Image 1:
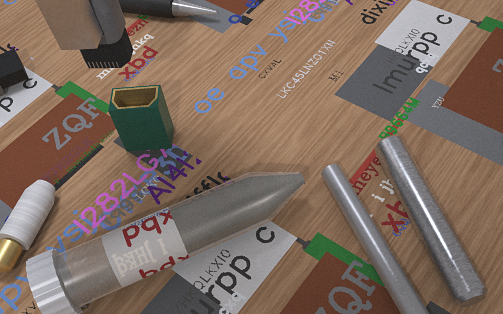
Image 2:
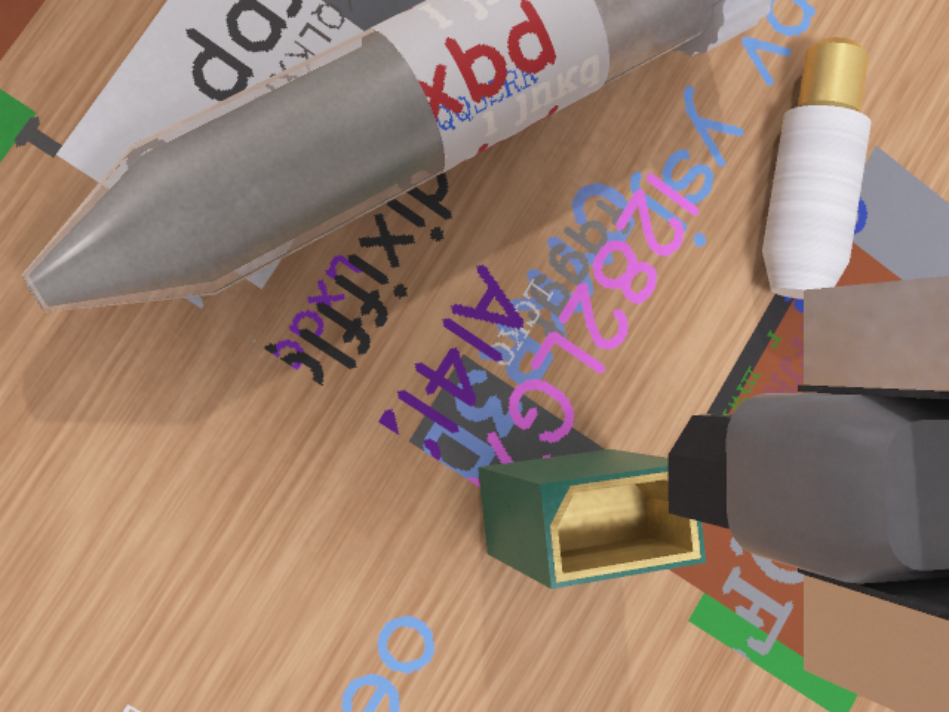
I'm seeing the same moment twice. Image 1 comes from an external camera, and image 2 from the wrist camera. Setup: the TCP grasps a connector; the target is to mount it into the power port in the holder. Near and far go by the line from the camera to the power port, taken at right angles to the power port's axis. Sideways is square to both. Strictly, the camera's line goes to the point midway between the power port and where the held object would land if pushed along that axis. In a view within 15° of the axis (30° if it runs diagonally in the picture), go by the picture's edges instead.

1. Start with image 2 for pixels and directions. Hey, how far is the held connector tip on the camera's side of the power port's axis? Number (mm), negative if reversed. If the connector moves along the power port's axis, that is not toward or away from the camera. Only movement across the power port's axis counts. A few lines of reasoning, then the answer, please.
Image 2: tip at (748, 461), power port at (624, 524)
Image 1: tip at (108, 59), power port at (134, 97)
Let g be the gap along the axis, d the offset away from image 2's camera, and s the offset downward in image 2
s ≈ -11.2 mm
In image 2 it looks 11.3 mm out along the axis: 0.41 g + 0.91 d + 0.08 s = 11.3
In image 1 it looks 18.8 mm out along the axis: 0.71 g + 0.46 d + 0.54 s = 18.8
Solving: g = 37.2 mm, d = -3.3 mm
Final answer: 3.3

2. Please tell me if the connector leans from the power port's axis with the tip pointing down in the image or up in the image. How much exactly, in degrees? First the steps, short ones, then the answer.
Tip at (748, 461)
30 mm back along its center line: (924, 485)
If it were straight, that would be at (922, 485)
The difference has a component of 0.7 px up in the image
At about 11.46 px/mm, that's 0.7 / 11.46 = 0.1 mm
Its back end leans asin(0.1 / 30) = 0° that way
Final answer: 0°

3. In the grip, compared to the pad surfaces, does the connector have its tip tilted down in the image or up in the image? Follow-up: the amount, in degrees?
down, 1°

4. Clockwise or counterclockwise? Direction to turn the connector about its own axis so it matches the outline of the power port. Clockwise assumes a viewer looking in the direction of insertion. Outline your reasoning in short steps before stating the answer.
Across its tip, its midline runs from (748, 414) to (749, 509)
Matched to the power port, that would run from (743, 414) to (753, 509)
So it's rolled about 6° clockwise
Final answer: counterclockwise

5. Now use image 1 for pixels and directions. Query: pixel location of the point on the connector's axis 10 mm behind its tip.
(100, 42)

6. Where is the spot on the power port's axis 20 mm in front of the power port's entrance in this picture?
(123, 68)

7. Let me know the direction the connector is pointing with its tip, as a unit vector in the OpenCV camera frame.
[0.10, 0.59, 0.80]

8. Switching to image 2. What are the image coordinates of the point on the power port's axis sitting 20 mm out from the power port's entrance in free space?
(686, 543)

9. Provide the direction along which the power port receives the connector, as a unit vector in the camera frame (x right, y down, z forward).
[-0.26, 0.02, 0.96]

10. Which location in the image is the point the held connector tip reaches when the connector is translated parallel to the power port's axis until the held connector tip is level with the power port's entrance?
(620, 444)

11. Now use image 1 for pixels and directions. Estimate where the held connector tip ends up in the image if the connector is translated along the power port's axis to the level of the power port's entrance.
(130, 115)
